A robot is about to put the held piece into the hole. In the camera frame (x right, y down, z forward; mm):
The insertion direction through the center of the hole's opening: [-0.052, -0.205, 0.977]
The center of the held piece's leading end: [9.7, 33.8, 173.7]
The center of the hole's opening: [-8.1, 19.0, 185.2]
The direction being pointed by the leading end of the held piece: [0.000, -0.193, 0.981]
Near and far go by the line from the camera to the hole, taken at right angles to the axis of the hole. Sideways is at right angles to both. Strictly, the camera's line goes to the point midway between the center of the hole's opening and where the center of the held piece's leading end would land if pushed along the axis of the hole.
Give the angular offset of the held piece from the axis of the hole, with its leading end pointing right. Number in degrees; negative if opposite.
3
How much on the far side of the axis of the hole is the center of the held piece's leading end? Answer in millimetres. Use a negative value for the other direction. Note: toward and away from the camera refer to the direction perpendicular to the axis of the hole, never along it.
15
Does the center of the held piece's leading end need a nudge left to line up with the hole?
Yes
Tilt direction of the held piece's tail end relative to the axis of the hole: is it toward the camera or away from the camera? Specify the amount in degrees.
Toward, 1°
